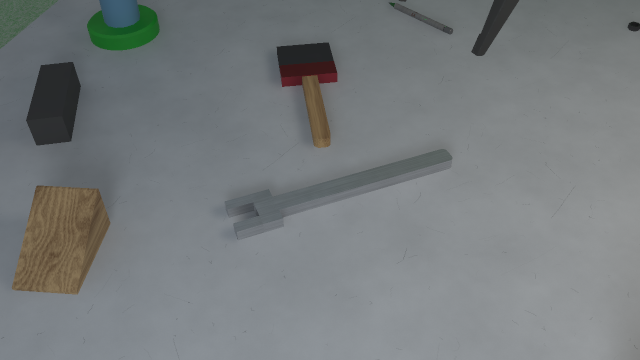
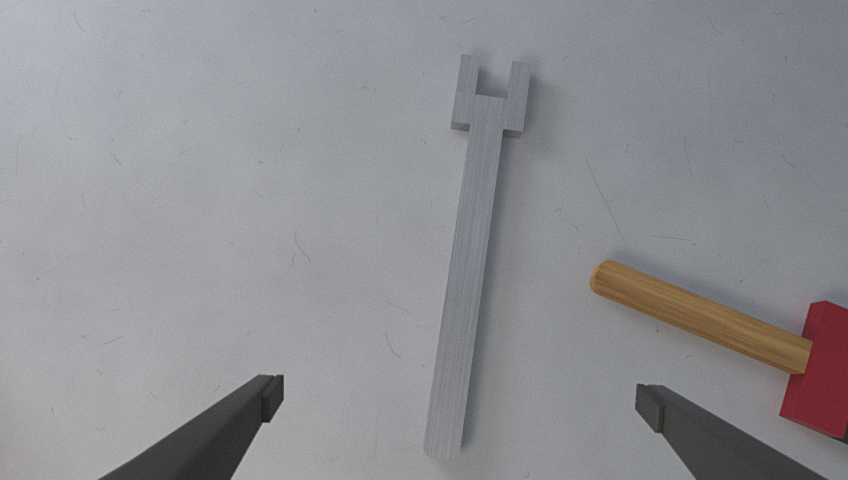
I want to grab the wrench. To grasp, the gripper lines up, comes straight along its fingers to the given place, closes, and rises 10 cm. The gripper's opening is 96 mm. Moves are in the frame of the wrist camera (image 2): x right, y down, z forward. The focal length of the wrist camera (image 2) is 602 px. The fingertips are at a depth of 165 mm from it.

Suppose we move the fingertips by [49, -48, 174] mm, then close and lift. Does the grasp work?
Yes

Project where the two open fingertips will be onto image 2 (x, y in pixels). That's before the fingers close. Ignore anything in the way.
[443, 226] and [614, 230]

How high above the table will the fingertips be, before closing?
4 mm

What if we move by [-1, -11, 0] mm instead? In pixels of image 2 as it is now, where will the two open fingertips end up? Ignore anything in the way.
[282, 345] and [632, 354]

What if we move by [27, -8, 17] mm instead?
[385, 346] and [704, 354]

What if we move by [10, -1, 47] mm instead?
[343, 352] and [615, 359]

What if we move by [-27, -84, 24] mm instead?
[214, 99] and [521, 107]
